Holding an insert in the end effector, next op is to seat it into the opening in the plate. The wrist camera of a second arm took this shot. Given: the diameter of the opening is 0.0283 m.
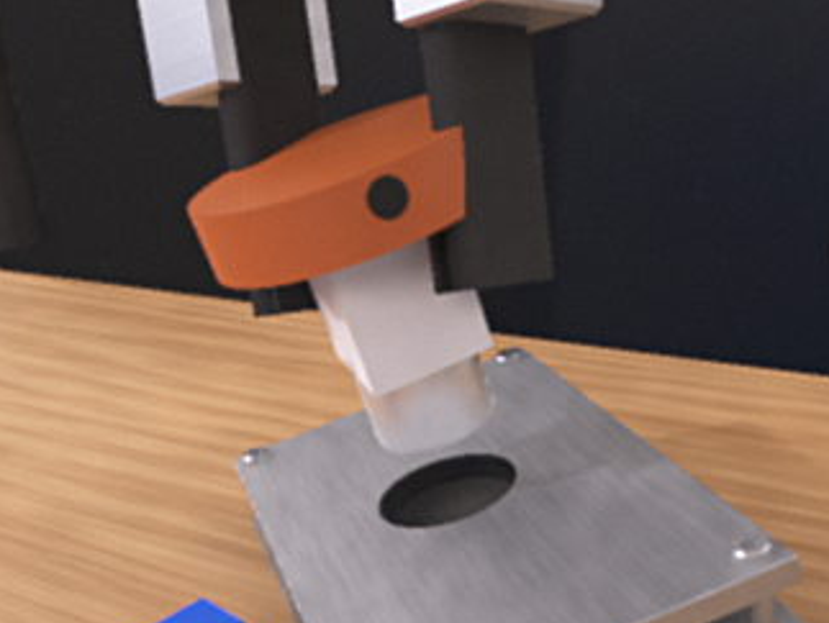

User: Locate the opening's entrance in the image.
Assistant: (446, 489)
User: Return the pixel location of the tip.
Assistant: (438, 424)
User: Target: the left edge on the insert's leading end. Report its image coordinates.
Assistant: (383, 444)
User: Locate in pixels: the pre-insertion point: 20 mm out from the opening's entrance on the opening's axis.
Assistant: (420, 403)
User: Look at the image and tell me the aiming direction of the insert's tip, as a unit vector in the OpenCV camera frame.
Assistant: [0.32, 0.80, 0.51]
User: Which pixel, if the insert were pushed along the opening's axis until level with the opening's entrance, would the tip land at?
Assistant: (456, 484)
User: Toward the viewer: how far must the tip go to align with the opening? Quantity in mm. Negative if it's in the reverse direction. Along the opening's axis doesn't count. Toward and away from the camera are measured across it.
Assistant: 1
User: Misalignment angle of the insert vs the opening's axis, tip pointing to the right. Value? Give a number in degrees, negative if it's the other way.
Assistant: 3
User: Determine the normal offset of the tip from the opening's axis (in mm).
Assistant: 2
